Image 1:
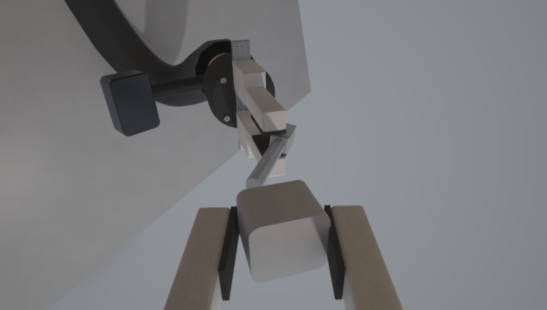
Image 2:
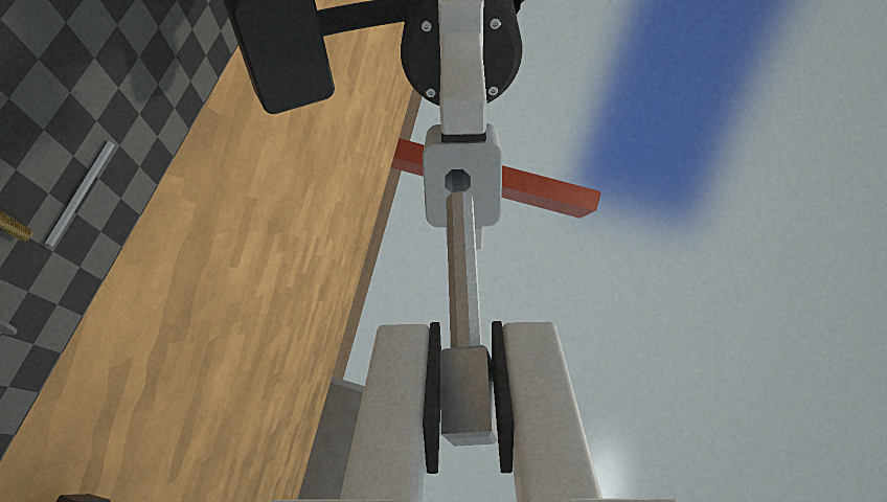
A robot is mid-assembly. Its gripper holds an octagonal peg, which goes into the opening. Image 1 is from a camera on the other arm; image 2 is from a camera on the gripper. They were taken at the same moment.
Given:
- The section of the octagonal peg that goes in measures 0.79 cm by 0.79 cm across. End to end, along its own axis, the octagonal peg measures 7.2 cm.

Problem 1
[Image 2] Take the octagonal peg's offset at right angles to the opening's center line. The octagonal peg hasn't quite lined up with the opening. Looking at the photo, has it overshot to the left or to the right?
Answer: It has overshot to the right.
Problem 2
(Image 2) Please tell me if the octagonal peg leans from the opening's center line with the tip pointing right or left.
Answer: left
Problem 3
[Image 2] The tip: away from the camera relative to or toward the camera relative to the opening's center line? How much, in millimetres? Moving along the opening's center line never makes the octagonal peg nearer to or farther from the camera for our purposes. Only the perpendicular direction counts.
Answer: toward, 1.8 mm
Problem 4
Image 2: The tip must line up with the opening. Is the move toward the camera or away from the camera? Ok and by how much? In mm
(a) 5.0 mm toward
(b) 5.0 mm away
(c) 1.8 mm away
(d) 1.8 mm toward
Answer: c
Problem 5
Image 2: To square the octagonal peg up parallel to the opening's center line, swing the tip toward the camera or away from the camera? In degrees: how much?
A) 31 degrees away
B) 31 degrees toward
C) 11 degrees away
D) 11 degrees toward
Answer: A
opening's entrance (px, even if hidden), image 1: (267, 207)
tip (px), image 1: (253, 185)
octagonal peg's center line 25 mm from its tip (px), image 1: (267, 162)
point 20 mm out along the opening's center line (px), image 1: (256, 183)
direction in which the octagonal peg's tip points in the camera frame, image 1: [-0.26, 0.43, -0.86]
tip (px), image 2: (459, 199)
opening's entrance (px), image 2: (457, 181)
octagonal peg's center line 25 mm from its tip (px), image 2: (462, 270)
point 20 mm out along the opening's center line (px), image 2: (457, 205)
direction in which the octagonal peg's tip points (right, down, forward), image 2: [-0.02, -0.87, 0.50]
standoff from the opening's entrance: 19.5 mm
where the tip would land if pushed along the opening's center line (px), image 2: (459, 176)
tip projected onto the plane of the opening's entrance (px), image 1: (263, 209)
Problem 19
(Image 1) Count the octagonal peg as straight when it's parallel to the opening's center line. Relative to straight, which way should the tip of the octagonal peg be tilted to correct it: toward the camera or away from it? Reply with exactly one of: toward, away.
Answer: away
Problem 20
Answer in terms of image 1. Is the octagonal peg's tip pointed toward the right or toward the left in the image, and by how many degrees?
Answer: Toward the left, 29°
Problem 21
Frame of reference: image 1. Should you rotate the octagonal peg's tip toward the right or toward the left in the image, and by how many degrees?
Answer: Toward the right, 29°
